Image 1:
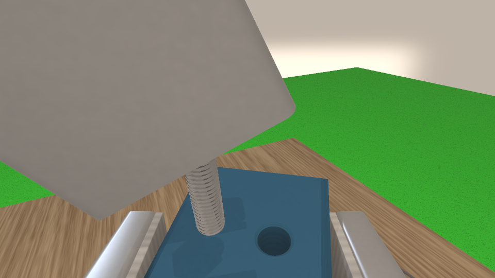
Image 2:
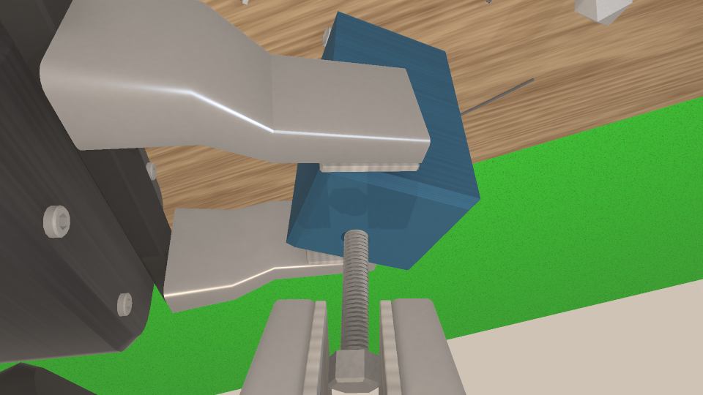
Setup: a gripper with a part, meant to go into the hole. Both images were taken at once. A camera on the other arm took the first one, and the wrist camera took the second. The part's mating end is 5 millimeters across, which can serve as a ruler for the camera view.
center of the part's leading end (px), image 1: (211, 224)
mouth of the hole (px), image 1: (274, 238)
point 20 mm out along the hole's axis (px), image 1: (275, 156)
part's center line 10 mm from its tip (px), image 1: (203, 182)
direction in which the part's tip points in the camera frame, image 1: [0.04, 0.82, 0.57]
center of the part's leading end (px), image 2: (356, 235)
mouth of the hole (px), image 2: (354, 239)
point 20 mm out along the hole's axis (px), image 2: (352, 322)
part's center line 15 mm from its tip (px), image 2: (355, 305)
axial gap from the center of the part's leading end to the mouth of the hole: 6 mm
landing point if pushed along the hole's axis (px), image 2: (356, 211)
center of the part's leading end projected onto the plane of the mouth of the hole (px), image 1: (215, 245)
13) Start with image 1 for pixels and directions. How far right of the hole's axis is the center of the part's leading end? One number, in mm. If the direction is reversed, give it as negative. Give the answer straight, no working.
-11
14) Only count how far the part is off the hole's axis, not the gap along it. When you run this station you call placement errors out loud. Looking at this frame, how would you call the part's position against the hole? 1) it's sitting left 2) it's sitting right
1
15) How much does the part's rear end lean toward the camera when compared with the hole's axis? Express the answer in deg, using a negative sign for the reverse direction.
0
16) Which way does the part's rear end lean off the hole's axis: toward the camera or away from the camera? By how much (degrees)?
0°
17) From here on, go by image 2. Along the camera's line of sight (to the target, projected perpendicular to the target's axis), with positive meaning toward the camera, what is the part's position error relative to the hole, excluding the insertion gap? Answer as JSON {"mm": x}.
{"mm": 11}
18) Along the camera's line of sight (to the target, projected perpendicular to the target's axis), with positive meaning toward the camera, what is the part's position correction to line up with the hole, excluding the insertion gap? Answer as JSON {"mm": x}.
{"mm": -11}
